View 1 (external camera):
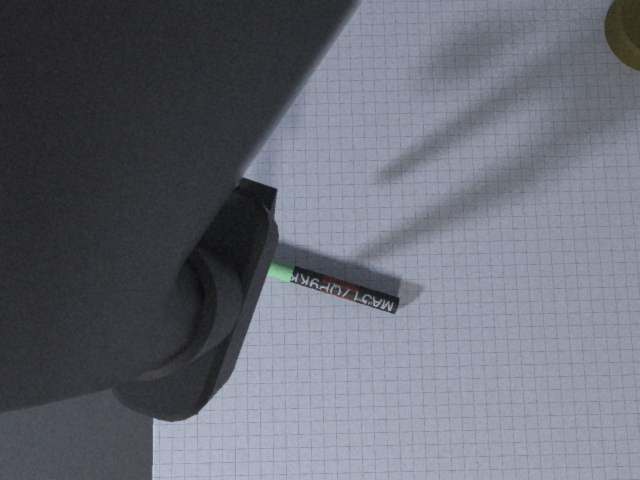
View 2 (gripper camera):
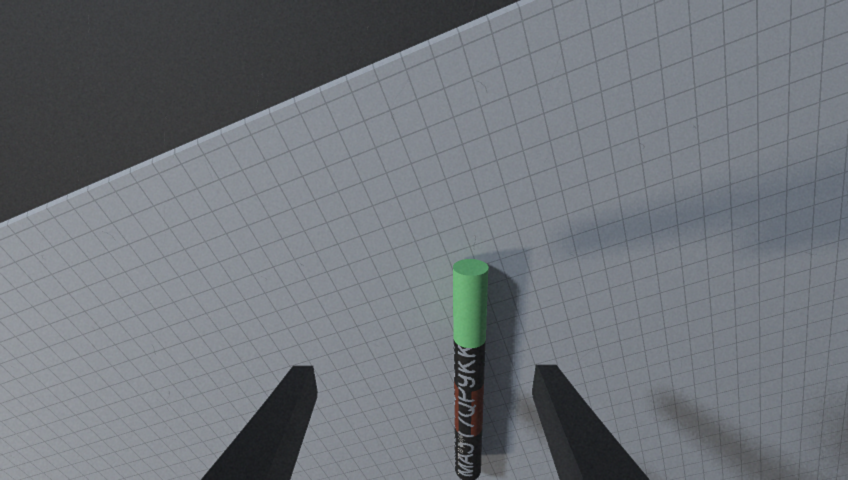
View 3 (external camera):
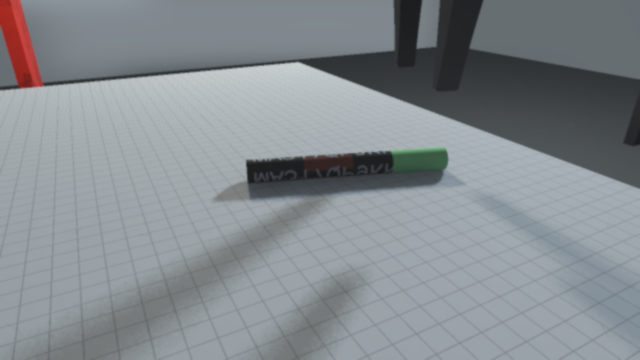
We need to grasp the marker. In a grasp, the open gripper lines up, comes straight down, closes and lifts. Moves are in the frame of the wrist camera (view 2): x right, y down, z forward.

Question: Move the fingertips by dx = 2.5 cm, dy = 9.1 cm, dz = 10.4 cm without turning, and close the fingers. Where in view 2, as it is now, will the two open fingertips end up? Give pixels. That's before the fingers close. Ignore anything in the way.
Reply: (404, 462) and (523, 462)

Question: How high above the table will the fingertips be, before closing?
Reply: 0.4 cm

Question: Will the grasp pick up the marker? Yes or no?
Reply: Yes

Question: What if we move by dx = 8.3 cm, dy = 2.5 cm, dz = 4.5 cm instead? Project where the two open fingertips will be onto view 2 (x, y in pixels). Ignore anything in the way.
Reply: (523, 396) and (683, 396)

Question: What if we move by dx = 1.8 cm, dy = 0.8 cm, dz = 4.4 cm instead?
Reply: (382, 360) and (543, 359)

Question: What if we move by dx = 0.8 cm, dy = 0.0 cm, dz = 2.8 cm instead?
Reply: (355, 353) and (533, 352)

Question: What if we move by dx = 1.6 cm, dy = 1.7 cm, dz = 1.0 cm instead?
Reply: (367, 415) and (569, 414)

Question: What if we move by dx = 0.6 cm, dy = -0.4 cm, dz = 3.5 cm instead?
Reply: (353, 339) and (524, 338)

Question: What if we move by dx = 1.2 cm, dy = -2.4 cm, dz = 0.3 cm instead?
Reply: (351, 308) and (564, 306)
